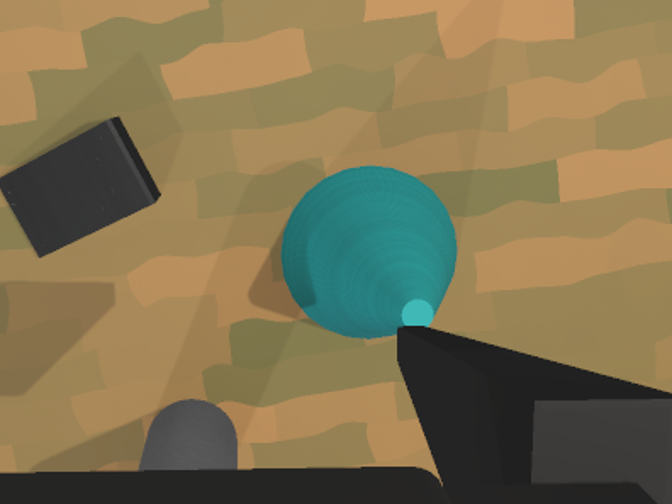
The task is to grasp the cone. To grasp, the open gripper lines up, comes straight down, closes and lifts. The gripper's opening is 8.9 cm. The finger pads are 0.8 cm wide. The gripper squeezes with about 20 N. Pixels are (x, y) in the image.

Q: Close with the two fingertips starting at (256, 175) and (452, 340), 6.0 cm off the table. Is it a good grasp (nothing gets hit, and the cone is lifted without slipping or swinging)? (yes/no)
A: yes
